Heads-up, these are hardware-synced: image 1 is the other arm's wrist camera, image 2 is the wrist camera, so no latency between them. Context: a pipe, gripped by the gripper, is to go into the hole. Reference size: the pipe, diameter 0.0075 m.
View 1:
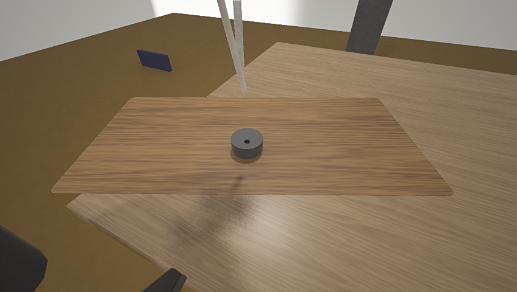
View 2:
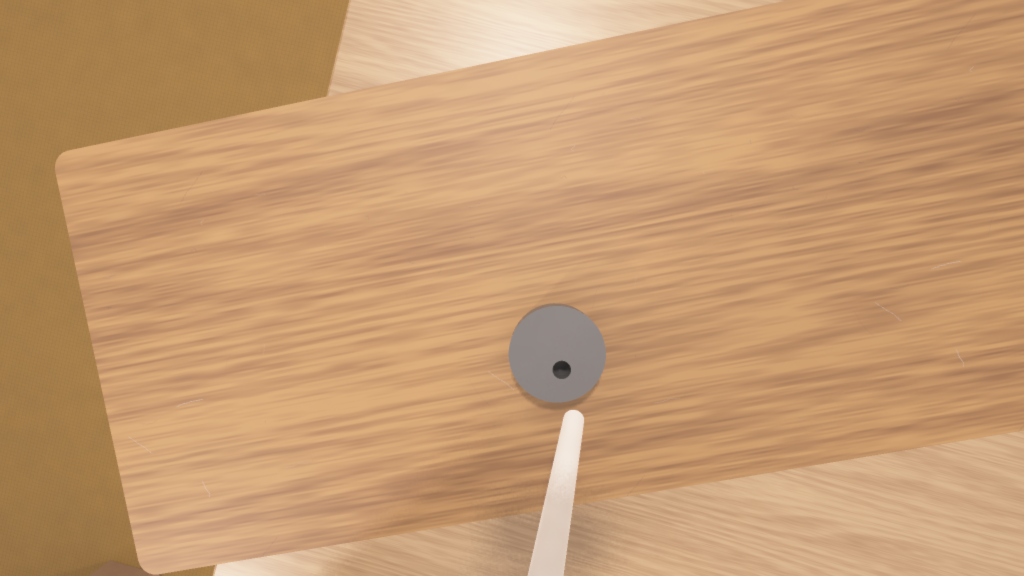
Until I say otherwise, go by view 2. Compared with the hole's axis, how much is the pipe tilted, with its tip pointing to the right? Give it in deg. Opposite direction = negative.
9

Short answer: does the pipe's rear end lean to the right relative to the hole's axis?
no

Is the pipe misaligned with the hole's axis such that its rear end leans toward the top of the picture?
no

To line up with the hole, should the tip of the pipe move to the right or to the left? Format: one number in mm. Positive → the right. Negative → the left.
0.5
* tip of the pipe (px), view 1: (244, 90)
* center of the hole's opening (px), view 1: (247, 141)
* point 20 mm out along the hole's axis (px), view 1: (246, 131)
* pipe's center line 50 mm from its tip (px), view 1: (234, 53)
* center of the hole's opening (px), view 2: (561, 369)
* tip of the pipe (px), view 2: (573, 419)
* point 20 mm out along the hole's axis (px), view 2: (563, 377)
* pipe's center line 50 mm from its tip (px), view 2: (559, 496)
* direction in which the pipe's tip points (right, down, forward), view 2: [0.19, -0.17, 0.97]
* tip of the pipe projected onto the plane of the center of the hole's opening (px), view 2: (560, 371)
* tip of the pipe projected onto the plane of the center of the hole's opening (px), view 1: (246, 141)
